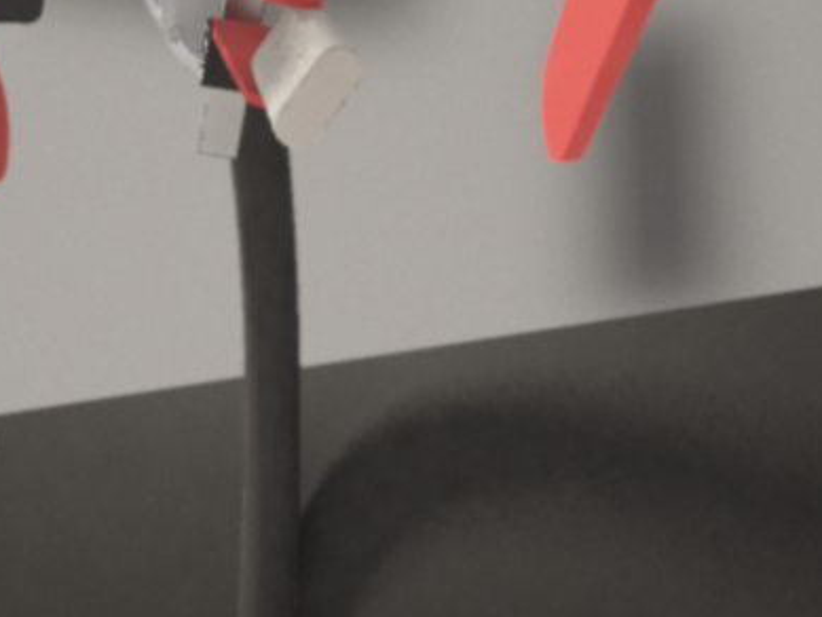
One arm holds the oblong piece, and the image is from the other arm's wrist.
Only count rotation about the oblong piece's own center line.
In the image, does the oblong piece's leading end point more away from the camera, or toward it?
Toward
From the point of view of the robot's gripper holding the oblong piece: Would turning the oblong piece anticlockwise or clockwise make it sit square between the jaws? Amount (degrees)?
Clockwise, 26°
